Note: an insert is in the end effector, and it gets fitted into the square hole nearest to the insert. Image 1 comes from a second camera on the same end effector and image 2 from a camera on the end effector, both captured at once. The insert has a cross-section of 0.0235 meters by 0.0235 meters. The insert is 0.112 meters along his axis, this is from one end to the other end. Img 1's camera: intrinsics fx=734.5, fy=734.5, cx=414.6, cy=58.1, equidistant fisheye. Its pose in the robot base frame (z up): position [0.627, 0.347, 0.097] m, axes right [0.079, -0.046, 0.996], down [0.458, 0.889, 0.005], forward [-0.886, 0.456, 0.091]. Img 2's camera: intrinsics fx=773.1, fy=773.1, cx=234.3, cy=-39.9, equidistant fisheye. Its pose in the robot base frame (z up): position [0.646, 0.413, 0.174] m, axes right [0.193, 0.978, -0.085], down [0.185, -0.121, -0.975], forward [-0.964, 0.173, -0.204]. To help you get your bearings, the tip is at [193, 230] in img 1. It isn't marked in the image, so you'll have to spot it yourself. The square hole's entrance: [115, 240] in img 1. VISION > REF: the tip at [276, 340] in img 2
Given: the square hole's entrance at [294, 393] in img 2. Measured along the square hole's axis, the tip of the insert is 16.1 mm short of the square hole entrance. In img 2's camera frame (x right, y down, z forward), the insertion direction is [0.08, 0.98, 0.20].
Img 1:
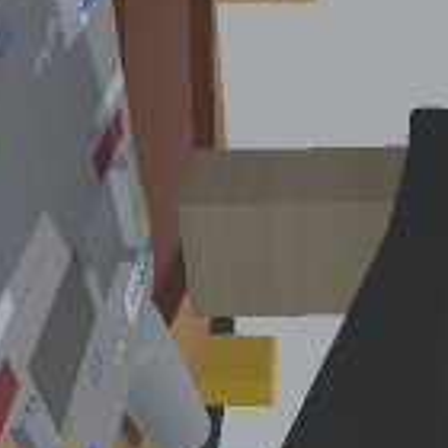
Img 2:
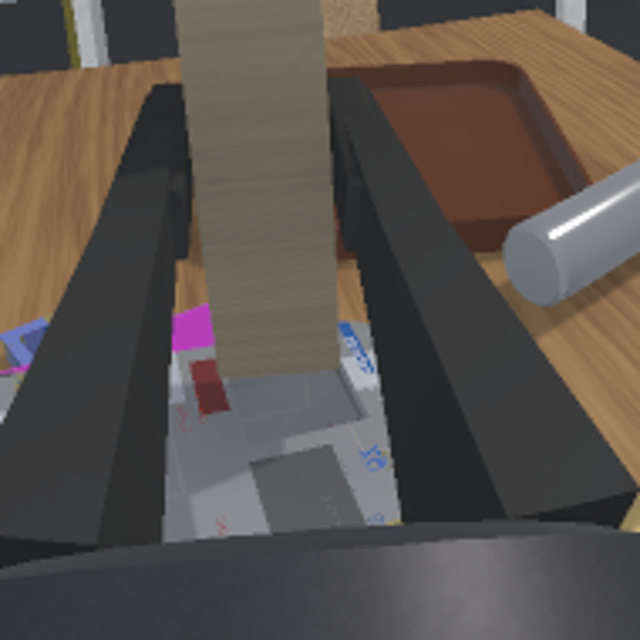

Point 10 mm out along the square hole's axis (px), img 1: [164, 243]
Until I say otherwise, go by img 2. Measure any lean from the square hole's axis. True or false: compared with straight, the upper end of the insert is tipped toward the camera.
False
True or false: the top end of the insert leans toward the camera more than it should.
False
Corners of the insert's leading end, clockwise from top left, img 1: [196, 149], [206, 251], [192, 316], [177, 204]
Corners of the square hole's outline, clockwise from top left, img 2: [226, 368], [333, 346], [369, 417], [249, 445]
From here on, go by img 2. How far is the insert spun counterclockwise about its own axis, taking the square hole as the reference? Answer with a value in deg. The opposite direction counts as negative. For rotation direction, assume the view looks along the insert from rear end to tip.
-11
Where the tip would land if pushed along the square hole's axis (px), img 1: [113, 227]
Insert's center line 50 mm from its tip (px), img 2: [258, 119]
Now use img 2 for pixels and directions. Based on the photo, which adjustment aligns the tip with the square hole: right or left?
Right
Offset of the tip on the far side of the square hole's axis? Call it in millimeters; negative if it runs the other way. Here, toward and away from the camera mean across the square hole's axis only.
0.0
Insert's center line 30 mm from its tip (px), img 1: [351, 228]
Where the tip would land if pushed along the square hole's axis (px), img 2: [280, 394]
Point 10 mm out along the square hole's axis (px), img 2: [292, 360]
